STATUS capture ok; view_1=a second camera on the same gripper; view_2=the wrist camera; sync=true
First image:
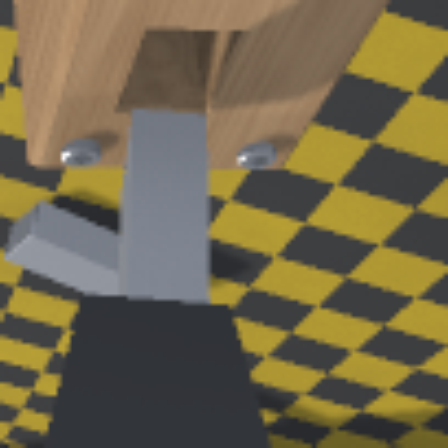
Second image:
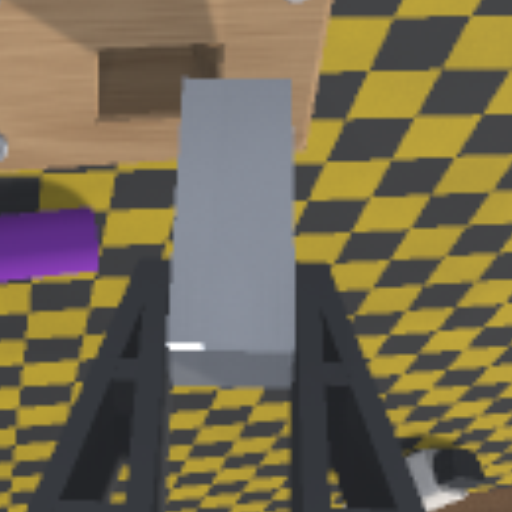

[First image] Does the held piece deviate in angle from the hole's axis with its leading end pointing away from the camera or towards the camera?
away
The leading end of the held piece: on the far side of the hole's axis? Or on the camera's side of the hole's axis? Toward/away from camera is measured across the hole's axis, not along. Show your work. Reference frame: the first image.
The first image: leading end at (162, 151), hole at (179, 74)
The second image: leading end at (236, 99), hole at (158, 83)
Let g be the gap along the axis, d the offset away from the first image's camera, and s the offset to the right in the first image
s ≈ -2.9 mm
In the first image it looks 8.1 mm out along the axis: 0.84 g + 0.54 d + 0.01 s = 8.1
In the second image it looks 8.7 mm across the axis (right is positive): 1.0 d - 0.02 s = 8.7
Solving: g = 4.1 mm, d = 8.6 mm
Final answer: far side
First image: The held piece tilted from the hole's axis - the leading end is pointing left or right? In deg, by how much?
right, 6°
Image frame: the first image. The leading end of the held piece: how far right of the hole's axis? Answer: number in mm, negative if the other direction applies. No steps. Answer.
-2.9
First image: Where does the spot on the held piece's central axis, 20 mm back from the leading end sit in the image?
(160, 290)
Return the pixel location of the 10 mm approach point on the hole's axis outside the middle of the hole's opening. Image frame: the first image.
(190, 155)
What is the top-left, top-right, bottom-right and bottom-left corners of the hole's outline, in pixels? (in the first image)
(150, 31), (243, 34), (205, 112), (120, 111)
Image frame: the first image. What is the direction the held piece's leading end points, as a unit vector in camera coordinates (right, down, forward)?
[0.04, -0.81, 0.59]
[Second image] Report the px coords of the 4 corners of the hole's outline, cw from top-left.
(99, 52), (220, 47), (213, 112), (98, 119)
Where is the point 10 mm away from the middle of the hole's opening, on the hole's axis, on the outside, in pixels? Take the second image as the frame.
(173, 131)
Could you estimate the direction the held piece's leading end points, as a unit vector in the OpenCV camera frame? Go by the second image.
[0.04, -0.81, 0.59]
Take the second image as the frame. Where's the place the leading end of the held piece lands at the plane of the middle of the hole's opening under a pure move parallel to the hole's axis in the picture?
(229, 80)
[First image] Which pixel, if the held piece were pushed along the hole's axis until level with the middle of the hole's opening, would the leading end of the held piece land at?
(158, 119)
